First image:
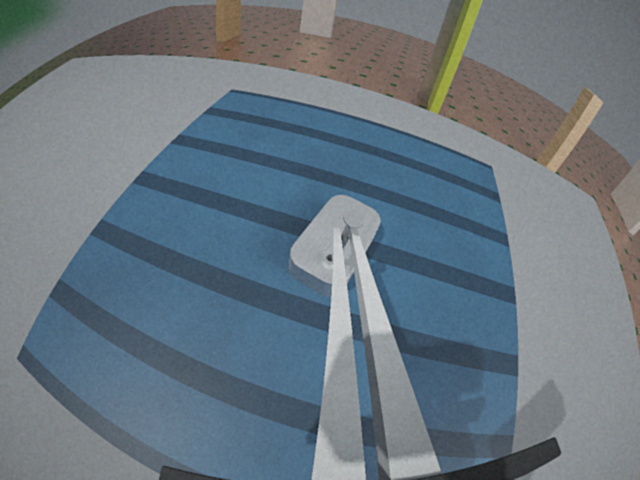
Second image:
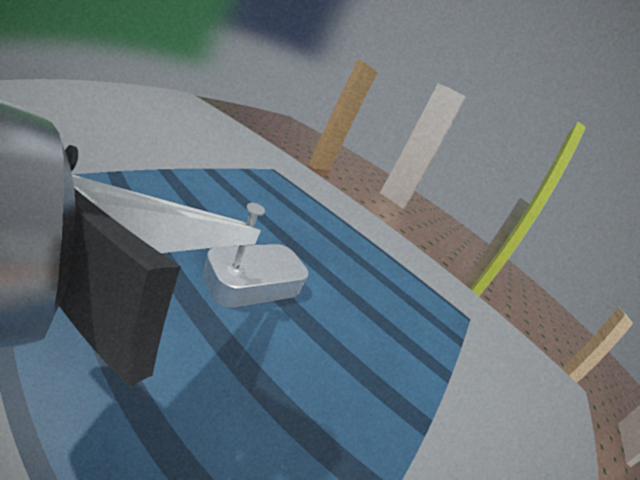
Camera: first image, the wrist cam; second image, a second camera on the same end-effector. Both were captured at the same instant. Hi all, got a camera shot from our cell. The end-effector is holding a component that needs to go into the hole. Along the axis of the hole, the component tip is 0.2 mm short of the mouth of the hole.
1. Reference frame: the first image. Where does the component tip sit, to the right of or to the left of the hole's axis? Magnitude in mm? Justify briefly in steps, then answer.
Leading end at (333, 261), hole at (330, 257)
Gap along the axis ≈ 0.2 mm
Pushed straight in, it lands at (332, 262)
Its miss has a component of 3.6 px right
Scale that way ≈ 1.72 px/mm
Offset = 3.6 / 1.72 = 2.1 mm
So: 2.1 mm right
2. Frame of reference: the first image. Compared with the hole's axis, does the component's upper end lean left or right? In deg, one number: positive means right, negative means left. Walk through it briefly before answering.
Leading end at (333, 261)
30 mm back along its center line: (346, 235)
If it were straight, that would be at (343, 230)
The difference has a component of 3.9 px right
At about 2.02 px/mm, that's 3.9 / 2.02 = 1.9 mm
Its upper end leans asin(1.9 / 30) = 4° that way, so its leading end points left
So: 4
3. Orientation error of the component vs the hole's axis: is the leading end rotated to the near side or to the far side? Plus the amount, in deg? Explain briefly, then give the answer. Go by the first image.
Leading end at (333, 261)
30 mm back along its center line: (346, 235)
If it were straight, that would be at (343, 230)
The difference has a component of 3.1 px to the near side
At about 1.57 px/mm, that's 3.1 / 1.57 = 2.0 mm
Its upper end leans asin(2.0 / 30) = 4° that way, so its leading end points to the far side
So: 4° to the far side
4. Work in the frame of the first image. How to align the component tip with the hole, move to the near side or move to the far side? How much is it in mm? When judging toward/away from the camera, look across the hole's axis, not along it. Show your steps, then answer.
The first image: leading end at (333, 261), hole at (330, 257)
The second image: leading end at (235, 268), hole at (236, 265)
Let g be the gap along the axis, d the offset away from the first image's camera, and s the offset to the right in the first image
s ≈ 2.1 mm
In the first image it looks -1.8 mm out along the axis: 0.55 g + 0.84 d - 0.01 s = -1.8
In the second image it looks -1.7 mm out along the axis: 0.79 g + 0.45 d - 0.41 s = -1.7
Solving: g = 0.2 mm, d = -2.3 mm
So: 2.3 mm to the far side
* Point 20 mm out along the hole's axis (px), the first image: (336, 238)
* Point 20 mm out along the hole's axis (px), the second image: (244, 239)
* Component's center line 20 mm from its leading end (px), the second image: (243, 243)
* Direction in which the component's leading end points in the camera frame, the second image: [-0.41, 0.75, 0.52]
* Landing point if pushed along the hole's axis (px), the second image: (235, 268)
